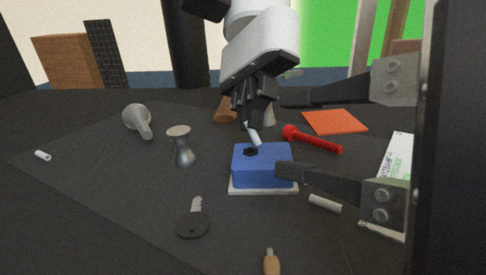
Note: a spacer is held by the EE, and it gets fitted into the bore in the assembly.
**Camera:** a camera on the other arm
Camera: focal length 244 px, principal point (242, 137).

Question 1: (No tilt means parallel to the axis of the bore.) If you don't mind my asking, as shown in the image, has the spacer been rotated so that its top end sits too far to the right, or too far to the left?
Its top end sits 24° too far to the left.
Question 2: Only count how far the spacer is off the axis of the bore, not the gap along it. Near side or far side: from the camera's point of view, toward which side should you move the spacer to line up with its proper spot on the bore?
Near side
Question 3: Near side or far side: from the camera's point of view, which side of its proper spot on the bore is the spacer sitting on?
Far side
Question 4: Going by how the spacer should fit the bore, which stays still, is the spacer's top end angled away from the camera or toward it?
The top end is angled 19 degrees away from the camera.
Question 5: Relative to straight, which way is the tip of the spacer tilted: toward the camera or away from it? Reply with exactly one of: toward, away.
toward
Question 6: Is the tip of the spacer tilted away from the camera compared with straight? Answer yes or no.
no
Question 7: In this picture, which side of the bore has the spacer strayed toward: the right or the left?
It has strayed toward the right.
